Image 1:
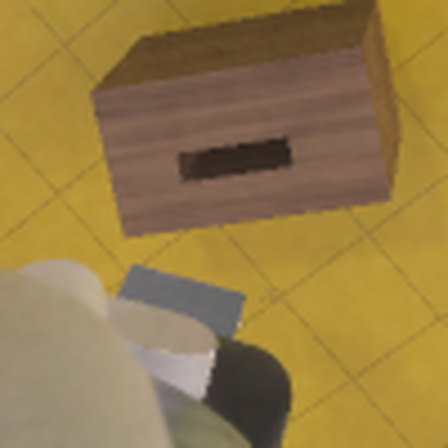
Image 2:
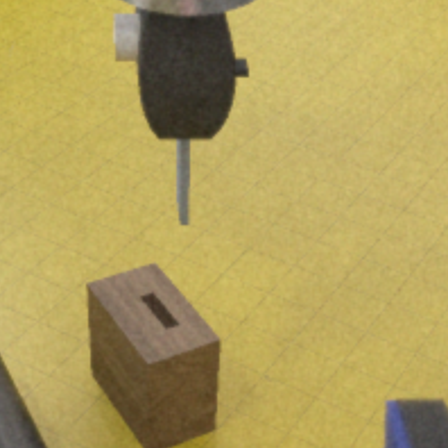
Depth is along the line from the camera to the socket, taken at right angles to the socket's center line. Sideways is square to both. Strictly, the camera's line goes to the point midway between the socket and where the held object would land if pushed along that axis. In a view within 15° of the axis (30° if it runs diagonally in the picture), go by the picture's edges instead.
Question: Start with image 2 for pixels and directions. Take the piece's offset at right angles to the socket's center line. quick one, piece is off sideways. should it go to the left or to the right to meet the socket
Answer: to the left

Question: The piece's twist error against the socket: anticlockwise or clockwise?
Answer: The twist error is clockwise.

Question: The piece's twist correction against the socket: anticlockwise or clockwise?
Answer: The twist correction is anticlockwise.
